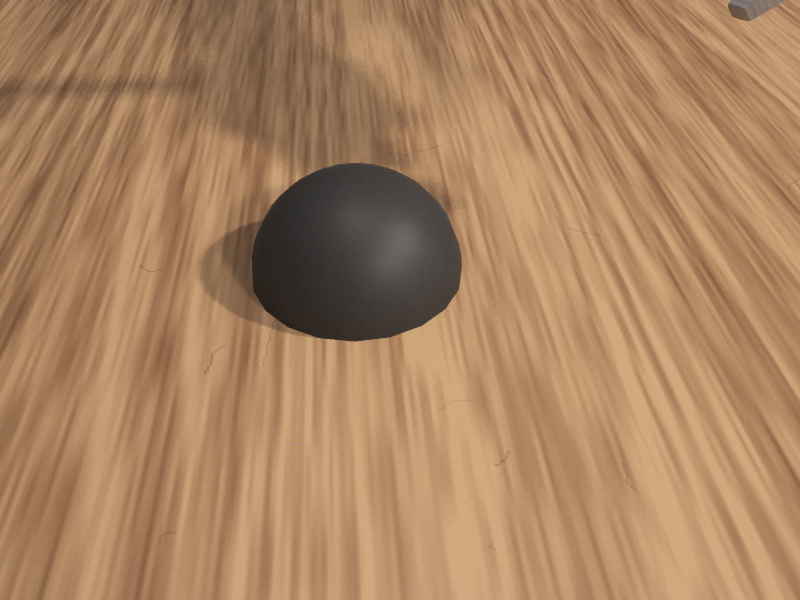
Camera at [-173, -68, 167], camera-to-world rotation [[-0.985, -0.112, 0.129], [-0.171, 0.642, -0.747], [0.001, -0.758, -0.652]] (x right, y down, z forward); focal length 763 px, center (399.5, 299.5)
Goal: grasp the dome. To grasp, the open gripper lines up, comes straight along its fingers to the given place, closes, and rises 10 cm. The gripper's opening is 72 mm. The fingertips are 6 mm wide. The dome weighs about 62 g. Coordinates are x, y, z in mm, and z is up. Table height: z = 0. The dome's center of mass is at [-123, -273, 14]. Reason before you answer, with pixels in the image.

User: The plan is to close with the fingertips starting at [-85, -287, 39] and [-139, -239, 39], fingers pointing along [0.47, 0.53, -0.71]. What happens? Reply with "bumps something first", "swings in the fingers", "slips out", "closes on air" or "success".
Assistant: Open fingertips: [254, 141] and [383, 240]
Their height above the table: 39 mm
Way in: clear.
Between the pads: nothing. They close 2 mm to the side of it.
Answer: closes on air
